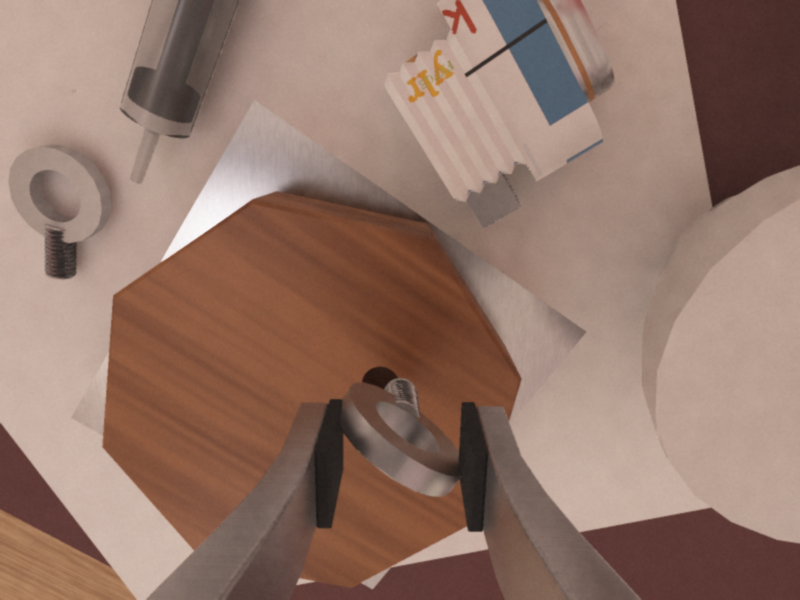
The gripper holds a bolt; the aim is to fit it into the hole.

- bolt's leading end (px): [400, 393]
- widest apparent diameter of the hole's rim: 37 px
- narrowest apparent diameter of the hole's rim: 34 px
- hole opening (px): [380, 383]
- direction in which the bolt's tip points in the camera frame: [0.00, -0.15, 0.99]
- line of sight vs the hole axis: 25°
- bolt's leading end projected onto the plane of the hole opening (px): [400, 383]
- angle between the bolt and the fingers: 7°
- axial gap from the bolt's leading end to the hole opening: 5.9 mm
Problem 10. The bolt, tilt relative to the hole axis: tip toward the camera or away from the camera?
away
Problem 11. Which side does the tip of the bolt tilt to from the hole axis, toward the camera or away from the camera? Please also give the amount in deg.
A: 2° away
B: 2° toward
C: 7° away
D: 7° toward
C
